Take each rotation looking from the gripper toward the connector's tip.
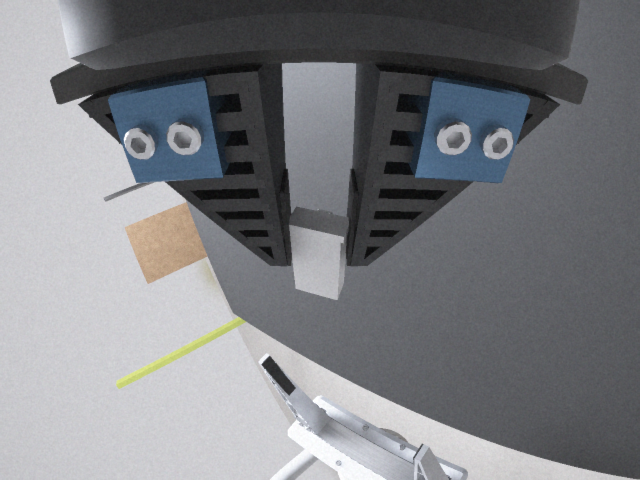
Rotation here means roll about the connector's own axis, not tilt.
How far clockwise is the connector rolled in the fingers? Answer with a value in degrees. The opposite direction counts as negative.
19

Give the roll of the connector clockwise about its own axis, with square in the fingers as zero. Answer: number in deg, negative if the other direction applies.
19
